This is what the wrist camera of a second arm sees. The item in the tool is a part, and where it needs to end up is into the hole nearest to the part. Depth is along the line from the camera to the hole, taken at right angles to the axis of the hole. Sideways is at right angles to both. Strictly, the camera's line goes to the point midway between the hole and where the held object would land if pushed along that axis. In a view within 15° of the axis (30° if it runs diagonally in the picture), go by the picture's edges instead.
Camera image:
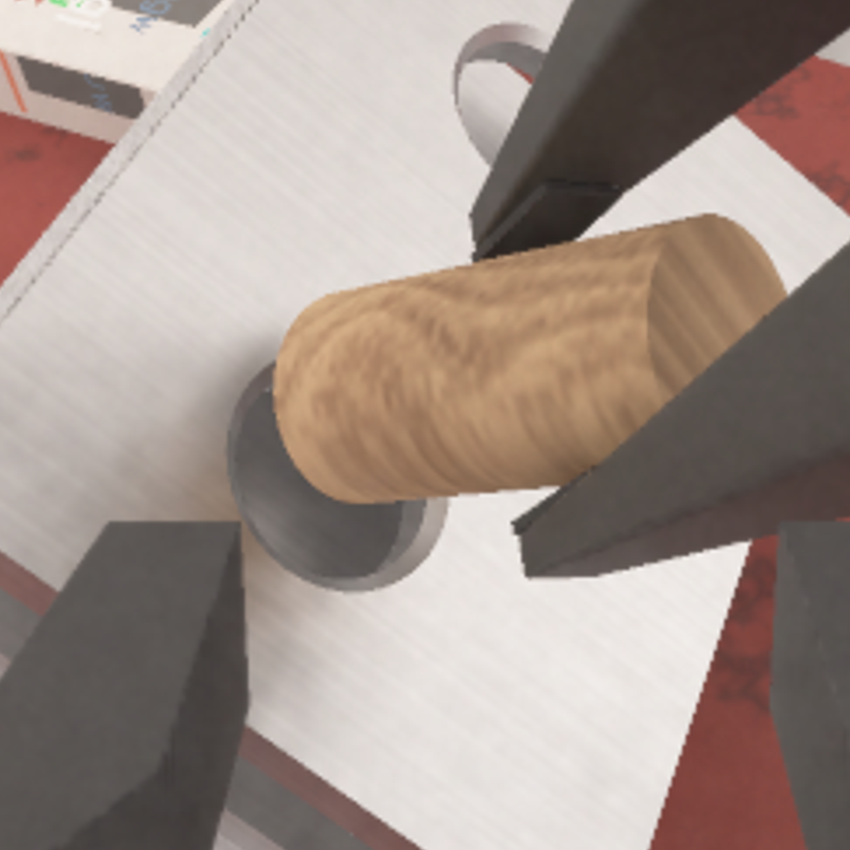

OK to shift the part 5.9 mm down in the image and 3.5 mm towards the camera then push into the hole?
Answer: No. Tilt the part's back end 17 degrees up in the image and 5 degrees towards the camera, pivoting on its tip. Then make that move, and slide it straight in.
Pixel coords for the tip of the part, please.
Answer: [356, 396]
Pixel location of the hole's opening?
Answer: [342, 466]
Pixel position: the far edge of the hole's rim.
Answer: [415, 416]
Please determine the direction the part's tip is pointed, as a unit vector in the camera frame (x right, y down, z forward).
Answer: [-0.73, 0.19, 0.66]
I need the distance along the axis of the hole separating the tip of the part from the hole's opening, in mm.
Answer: 5.2
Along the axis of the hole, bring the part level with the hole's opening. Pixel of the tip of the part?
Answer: [335, 410]
